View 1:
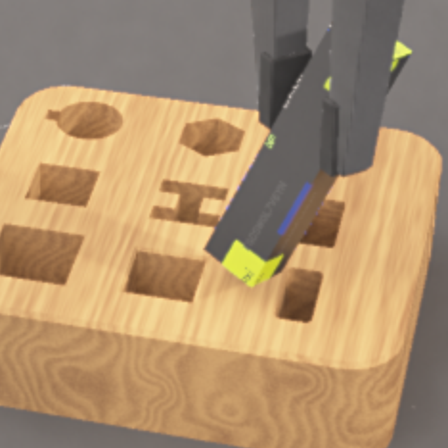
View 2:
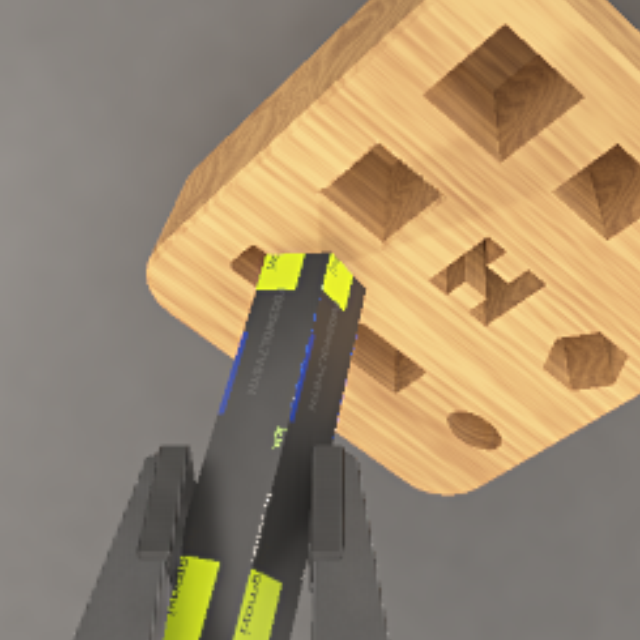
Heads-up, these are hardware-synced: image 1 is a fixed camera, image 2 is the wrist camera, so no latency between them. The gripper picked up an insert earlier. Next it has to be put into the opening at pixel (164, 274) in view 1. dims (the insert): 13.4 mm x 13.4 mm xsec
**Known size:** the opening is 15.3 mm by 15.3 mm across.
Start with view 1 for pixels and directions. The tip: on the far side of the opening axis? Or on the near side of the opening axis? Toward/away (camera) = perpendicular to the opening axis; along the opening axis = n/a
Near side
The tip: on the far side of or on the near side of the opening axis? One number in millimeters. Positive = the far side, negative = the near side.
-2
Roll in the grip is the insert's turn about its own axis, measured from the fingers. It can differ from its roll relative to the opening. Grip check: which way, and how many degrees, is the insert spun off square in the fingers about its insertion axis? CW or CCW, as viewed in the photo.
CCW 28°
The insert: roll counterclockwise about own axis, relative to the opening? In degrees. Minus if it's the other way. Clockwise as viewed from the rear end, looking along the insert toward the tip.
-24
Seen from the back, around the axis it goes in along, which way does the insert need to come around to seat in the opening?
Counterclockwise
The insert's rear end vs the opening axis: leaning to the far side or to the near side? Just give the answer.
Far side
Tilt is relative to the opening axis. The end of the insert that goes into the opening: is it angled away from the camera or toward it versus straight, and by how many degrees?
Toward the camera, 7°
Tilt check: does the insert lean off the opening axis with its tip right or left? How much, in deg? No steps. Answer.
23° left
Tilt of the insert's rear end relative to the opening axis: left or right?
Right
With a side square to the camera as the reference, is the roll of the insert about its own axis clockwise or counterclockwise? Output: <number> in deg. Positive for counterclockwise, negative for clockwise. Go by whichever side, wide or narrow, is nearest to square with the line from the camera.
-18
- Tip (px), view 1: (242, 260)
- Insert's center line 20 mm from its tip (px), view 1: (285, 187)
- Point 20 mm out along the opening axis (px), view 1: (167, 199)
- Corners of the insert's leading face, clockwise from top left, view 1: (202, 249), (234, 235), (281, 272), (251, 287)
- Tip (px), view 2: (316, 272)
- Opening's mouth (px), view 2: (380, 196)
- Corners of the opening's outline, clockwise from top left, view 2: (320, 195), (378, 144), (442, 197), (382, 244)
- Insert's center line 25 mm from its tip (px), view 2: (278, 417)
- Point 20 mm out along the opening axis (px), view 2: (371, 275)
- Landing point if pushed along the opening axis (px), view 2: (321, 248)
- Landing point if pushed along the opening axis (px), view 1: (240, 284)
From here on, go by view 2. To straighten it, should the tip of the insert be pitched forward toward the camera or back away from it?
The tip should be pitched back away from the camera.
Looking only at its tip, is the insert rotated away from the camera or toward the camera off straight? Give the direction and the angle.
Toward the camera, 24°
